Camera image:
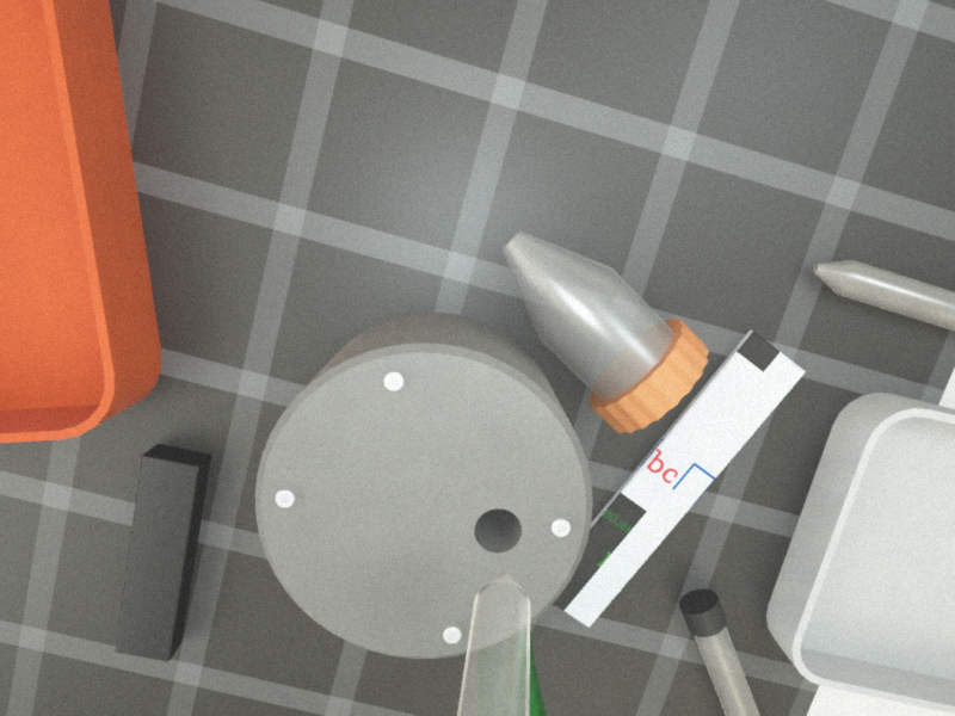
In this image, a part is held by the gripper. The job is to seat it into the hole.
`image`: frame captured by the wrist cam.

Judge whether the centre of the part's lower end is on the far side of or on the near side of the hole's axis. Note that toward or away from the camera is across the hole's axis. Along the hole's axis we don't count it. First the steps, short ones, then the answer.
Leading end at [504, 578], hole at [498, 530]
Gap along the axis ≈ 25.9 mm
Pushed straight in, it lands at [497, 522]
Its miss has a component of 8.3 px to the near side
Scale that way ≈ 3.9 px/mm
Offset = 8.3 / 3.9 = 2.1 mm
Answer: near side

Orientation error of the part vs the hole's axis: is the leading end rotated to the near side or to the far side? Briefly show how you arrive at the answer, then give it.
If it were straight, the part would be seen about 30° from end-on
It's seen about 32° from end-on
Its rear end leans 32 - 30 = 2° to the far side, so its leading end points to the near side
Answer: near side

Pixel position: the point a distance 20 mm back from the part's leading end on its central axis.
[499, 642]

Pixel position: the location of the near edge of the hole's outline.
[495, 508]

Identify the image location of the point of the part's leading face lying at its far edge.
[505, 584]

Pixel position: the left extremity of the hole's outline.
[474, 533]

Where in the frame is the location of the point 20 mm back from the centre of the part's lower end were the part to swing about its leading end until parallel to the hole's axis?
[511, 638]
